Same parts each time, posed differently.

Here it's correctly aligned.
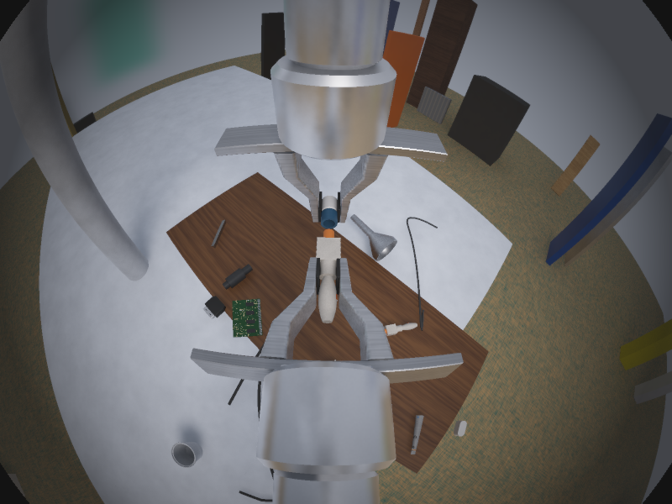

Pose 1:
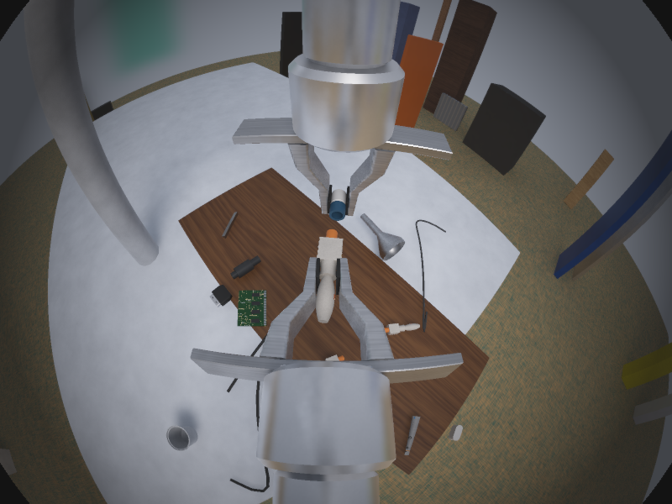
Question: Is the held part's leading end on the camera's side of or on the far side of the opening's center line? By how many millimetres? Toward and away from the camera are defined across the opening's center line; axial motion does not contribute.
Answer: 1 mm to the camera's side

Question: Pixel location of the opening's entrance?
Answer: (337, 215)

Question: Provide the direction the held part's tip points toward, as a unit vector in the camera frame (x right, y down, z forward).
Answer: [0.07, -0.83, 0.55]

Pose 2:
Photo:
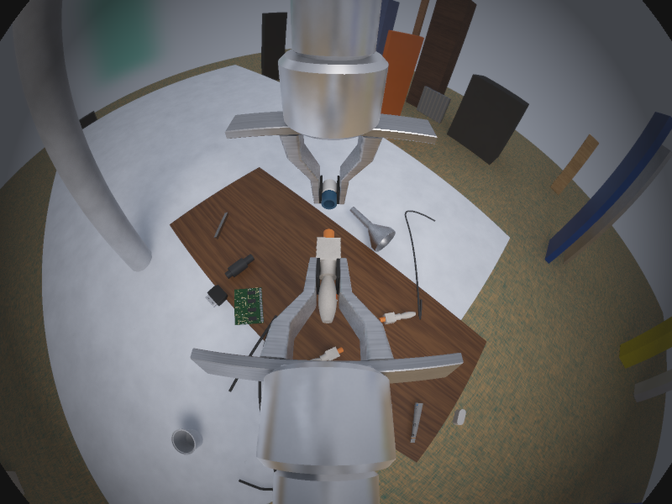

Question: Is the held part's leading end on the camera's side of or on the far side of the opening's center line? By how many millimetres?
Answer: 0 mm

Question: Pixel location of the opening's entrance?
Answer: (329, 204)

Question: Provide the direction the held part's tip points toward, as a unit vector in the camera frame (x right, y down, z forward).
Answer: [0.00, -0.83, 0.55]

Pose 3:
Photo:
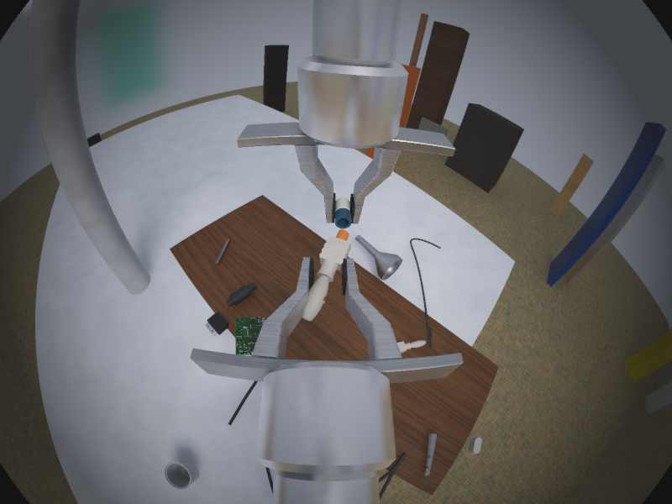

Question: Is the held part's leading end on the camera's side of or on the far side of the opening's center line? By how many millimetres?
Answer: 2 mm to the camera's side

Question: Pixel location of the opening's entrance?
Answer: (343, 222)

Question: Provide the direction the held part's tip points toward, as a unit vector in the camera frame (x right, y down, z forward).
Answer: [0.35, -0.82, 0.45]

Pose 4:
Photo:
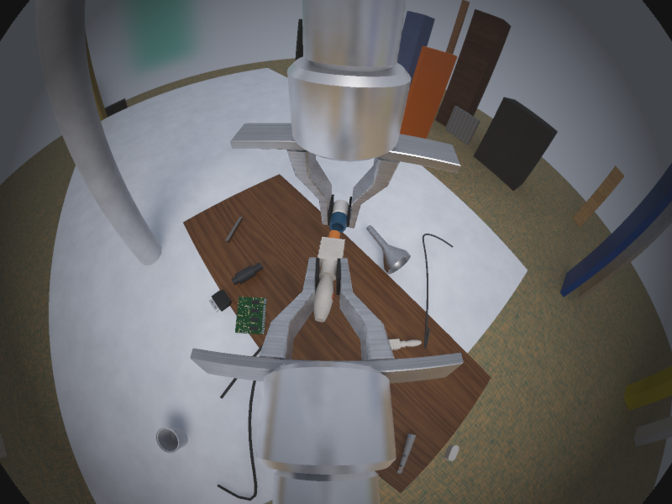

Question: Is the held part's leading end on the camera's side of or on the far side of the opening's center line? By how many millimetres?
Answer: 0 mm

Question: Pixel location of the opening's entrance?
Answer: (337, 227)

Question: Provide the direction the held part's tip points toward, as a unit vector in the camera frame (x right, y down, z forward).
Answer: [0.13, -0.80, 0.58]

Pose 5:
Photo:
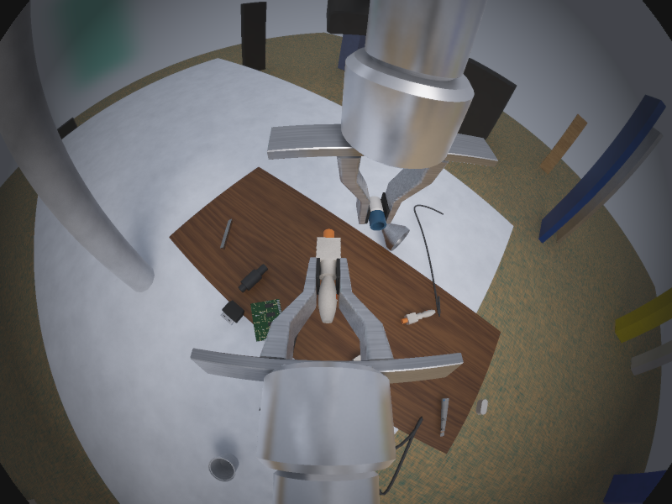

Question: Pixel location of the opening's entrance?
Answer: (378, 225)

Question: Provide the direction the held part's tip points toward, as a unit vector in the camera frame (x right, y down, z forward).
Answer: [0.00, -0.83, 0.55]

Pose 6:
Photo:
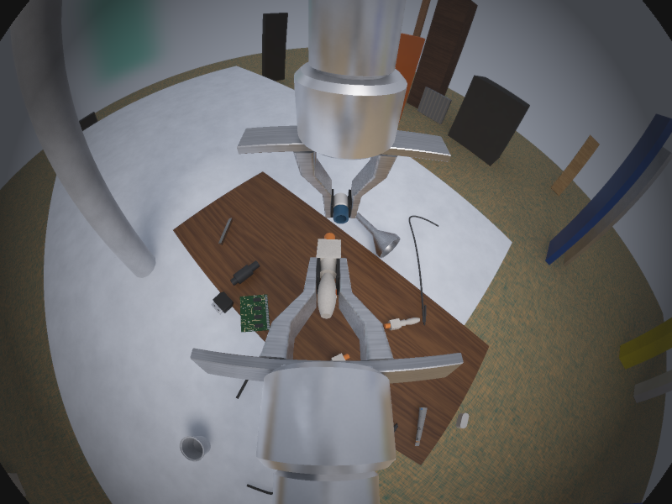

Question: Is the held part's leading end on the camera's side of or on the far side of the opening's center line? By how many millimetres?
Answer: 2 mm to the camera's side

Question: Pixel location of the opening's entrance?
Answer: (341, 218)

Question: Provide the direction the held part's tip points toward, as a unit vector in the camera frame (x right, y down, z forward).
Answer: [0.01, -0.72, 0.70]

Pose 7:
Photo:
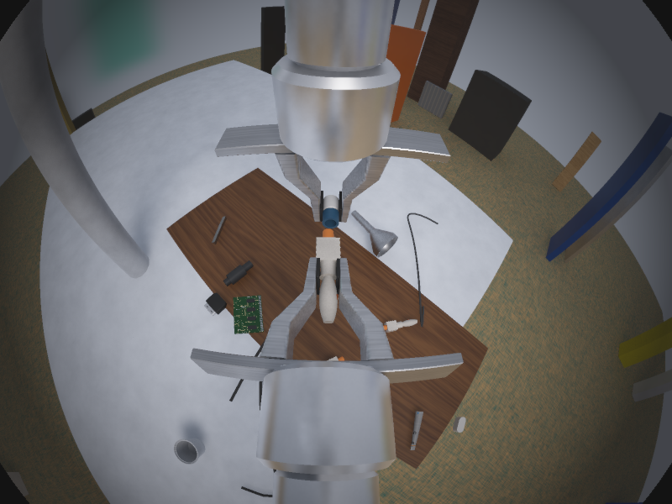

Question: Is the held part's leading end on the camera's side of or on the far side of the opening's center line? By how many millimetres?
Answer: 0 mm

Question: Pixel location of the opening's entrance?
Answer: (330, 223)

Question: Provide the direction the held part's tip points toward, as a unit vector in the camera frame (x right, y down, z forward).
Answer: [-0.02, -0.84, 0.54]
